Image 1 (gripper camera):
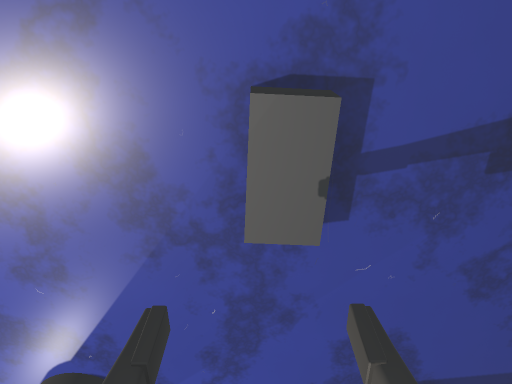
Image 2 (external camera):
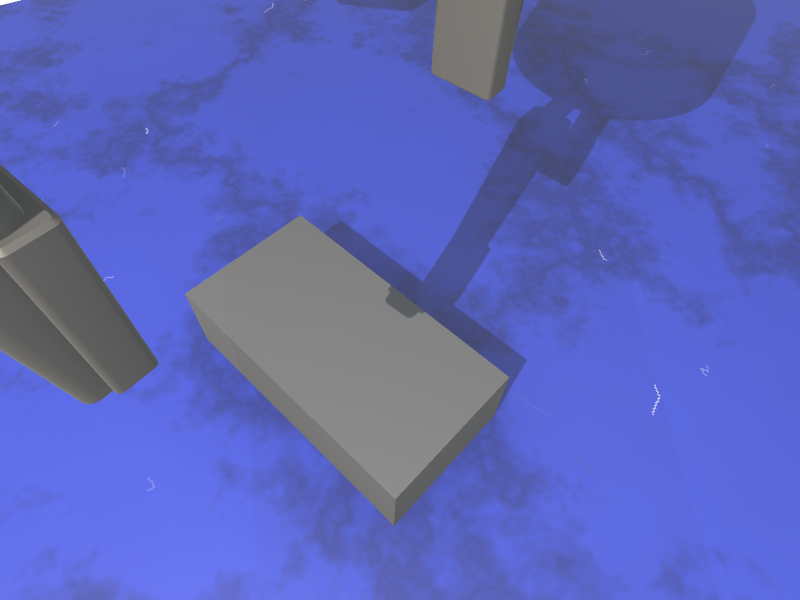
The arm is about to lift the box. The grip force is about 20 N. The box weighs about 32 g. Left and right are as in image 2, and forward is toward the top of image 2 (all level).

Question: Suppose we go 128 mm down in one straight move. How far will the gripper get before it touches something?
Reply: About 88 mm
